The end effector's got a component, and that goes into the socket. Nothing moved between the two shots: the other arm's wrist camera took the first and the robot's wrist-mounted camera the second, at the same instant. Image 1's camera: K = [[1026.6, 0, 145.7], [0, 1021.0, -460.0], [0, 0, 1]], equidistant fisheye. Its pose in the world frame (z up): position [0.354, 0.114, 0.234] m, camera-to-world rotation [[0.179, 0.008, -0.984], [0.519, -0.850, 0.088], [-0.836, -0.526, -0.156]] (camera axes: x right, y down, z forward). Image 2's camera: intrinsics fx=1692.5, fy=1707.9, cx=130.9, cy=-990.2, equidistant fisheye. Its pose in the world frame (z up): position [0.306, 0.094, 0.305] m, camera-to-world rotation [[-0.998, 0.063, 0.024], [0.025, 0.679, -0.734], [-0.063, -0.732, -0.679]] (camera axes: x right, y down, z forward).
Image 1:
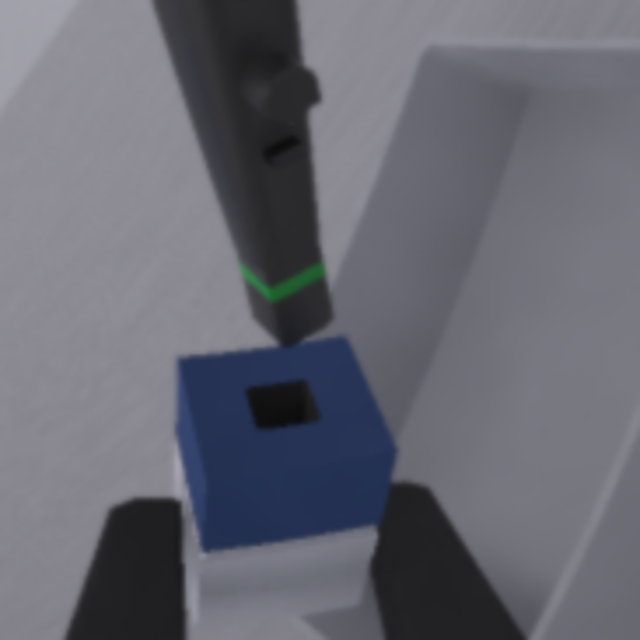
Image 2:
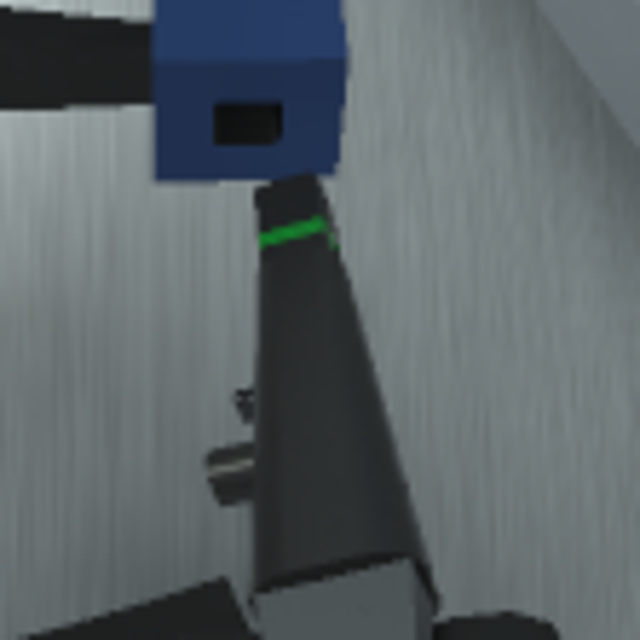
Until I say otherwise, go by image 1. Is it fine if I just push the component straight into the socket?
No. Tilt the component's rear end 11° right and 3° away from the camera, pivoting on its leading end. Twist it 18° clockwise, as seen from its rear end. Move the component 3 mm towards the camera. Then guide it straight in.

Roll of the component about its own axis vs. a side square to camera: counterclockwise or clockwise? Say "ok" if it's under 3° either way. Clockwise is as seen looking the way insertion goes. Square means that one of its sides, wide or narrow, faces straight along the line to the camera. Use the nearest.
counterclockwise
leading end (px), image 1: (294,325)
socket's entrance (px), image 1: (282,404)
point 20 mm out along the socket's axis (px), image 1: (303,195)
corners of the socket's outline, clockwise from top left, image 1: (243,387), (306,378), (323,421), (256,431)
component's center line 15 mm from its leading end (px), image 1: (260,169)
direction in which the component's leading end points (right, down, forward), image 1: [0.20, 0.98, 0.02]
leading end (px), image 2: (292,195)
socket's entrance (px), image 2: (247,123)
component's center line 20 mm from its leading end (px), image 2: (320,407)
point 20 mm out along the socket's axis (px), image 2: (261,363)
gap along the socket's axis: 6 mm
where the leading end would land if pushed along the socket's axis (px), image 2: (287,132)
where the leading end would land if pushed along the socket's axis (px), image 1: (289,377)
